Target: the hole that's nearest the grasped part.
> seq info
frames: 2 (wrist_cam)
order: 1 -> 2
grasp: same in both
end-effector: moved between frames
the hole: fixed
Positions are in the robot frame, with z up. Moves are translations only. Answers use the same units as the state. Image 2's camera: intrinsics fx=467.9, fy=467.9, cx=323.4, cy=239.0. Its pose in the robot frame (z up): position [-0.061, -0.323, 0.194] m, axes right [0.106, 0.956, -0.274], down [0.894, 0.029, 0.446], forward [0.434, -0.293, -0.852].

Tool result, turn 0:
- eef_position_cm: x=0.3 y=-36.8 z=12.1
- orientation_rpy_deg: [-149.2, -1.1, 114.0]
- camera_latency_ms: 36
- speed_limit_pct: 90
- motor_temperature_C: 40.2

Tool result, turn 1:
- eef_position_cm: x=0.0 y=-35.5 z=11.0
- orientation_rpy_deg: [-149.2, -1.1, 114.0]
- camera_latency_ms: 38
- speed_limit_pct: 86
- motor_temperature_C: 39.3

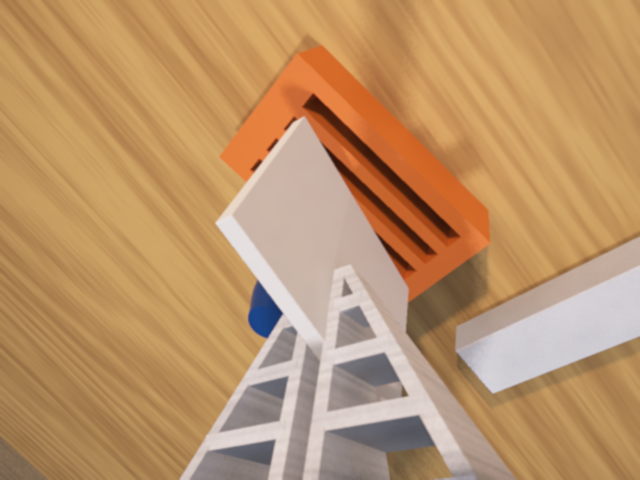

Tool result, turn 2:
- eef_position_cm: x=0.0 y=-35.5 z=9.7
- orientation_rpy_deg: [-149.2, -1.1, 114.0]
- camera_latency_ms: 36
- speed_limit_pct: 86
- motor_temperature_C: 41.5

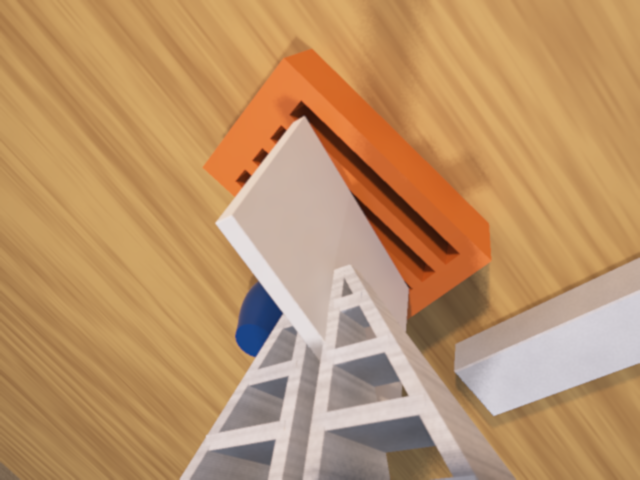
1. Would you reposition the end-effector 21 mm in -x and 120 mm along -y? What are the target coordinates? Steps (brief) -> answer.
Now at x=0.0 y=-35.5 z=9.7
Move by x=-2.1 y=-12.0 z=0.0
x: 0.0 - 2.1 = -2.1
y: -35.5 - 12.0 = -47.5
z: 9.7 + 0.0 = 9.7
Answer: x=-2.1 y=-47.5 z=9.7

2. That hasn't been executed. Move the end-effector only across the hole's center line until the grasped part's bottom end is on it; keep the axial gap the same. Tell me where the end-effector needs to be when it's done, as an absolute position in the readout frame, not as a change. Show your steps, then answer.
Now at x=0.0 y=-35.5 z=9.7
Move by x=0.0 y=-0.2 z=0.0
x: 0.0 + 0.0 = 0.0
y: -35.5 - 0.2 = -35.7
z: 9.7 + 0.0 = 9.7
Answer: x=0.0 y=-35.7 z=9.7

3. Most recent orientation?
[-149.2, -1.1, 114.0]
